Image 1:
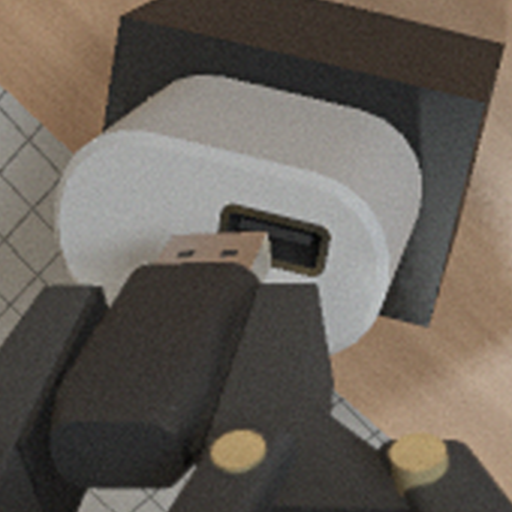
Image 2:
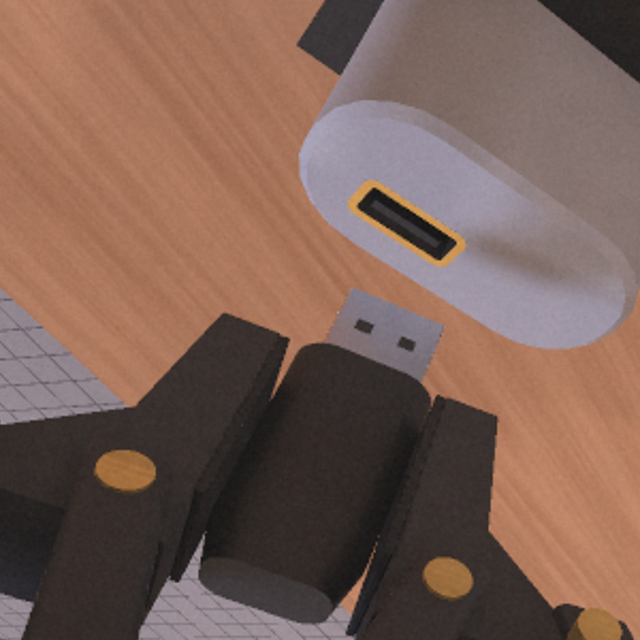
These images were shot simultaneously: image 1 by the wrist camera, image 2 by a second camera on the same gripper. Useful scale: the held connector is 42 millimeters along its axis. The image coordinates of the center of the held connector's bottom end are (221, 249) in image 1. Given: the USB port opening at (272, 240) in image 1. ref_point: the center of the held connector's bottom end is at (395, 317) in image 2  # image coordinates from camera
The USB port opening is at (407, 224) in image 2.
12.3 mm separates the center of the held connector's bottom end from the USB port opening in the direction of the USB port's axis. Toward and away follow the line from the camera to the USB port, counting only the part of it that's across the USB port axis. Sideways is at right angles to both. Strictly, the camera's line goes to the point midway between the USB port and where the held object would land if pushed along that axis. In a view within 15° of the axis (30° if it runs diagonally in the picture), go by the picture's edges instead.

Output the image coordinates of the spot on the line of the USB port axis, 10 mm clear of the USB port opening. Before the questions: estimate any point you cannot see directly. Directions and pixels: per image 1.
(253, 268)

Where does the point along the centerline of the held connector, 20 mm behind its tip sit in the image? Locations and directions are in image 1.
(177, 333)

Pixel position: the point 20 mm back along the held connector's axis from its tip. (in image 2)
(341, 431)

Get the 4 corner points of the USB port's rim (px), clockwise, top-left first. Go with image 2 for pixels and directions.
(373, 185), (458, 242), (439, 261), (355, 207)

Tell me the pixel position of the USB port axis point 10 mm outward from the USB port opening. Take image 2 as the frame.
(383, 278)

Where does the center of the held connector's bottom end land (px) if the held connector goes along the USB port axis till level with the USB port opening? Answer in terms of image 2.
(423, 250)

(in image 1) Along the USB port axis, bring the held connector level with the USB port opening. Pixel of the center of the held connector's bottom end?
(248, 215)

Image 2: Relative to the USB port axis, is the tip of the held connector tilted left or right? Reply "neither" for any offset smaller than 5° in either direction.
neither

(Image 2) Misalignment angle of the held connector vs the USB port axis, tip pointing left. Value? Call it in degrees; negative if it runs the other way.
-2

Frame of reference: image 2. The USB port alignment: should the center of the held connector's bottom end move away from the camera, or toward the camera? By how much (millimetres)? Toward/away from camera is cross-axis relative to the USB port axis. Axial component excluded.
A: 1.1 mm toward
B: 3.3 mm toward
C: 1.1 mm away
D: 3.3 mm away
B

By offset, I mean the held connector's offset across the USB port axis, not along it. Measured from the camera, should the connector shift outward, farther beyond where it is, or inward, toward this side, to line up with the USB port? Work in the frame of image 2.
Inward

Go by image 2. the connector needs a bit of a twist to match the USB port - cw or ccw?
cw

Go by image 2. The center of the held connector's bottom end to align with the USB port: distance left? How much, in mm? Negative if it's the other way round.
3.0

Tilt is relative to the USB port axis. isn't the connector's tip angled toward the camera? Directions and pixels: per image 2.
no
